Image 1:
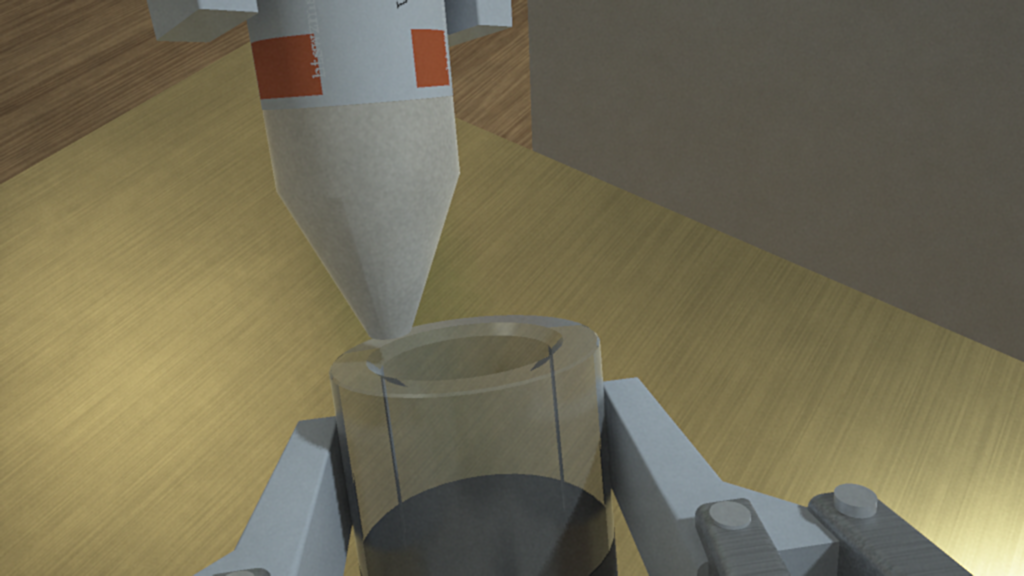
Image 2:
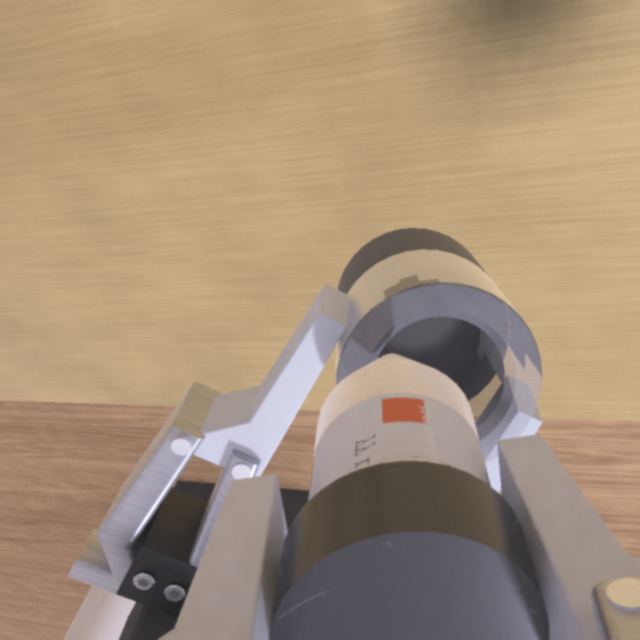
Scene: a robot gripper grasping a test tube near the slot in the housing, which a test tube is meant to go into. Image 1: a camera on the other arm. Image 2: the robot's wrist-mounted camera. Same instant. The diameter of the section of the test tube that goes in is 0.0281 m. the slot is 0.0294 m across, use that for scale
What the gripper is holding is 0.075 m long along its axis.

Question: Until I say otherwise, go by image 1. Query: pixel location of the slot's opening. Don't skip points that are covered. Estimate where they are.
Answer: (465, 347)

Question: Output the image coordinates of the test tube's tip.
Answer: (390, 332)

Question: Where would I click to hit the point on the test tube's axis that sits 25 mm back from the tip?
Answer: (370, 182)

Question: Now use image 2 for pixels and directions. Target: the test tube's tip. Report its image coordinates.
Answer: (391, 368)

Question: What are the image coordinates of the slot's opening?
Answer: (440, 383)

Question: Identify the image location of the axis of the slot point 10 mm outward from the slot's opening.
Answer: (446, 401)

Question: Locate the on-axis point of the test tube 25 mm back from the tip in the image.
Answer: (396, 430)

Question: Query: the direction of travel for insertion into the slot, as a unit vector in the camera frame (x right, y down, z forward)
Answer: [-0.11, -0.28, 0.95]

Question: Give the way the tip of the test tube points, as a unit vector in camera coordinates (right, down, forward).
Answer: [-0.07, -0.38, 0.92]

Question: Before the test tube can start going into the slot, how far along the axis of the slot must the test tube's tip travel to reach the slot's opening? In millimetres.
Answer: 4.4 mm

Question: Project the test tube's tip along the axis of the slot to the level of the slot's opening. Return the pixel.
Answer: (390, 361)

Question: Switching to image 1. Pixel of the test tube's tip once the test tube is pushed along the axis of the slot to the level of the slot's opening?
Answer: (393, 357)

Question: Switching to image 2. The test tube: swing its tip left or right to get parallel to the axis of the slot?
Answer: Left

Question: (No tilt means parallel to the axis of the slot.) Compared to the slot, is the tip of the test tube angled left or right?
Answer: Right.

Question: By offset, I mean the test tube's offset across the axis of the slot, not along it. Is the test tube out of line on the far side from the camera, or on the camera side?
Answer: On the camera side, 8.0 mm.

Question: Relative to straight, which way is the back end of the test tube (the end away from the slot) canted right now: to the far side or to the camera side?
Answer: Far side

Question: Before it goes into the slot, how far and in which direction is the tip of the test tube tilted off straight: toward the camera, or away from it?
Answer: 5° toward the camera

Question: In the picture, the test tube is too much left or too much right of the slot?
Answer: Too much left

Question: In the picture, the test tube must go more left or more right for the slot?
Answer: More right

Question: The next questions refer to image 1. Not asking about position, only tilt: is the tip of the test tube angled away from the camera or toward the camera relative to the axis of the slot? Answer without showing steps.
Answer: Away

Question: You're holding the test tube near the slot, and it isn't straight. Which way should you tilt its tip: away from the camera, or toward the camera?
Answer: toward
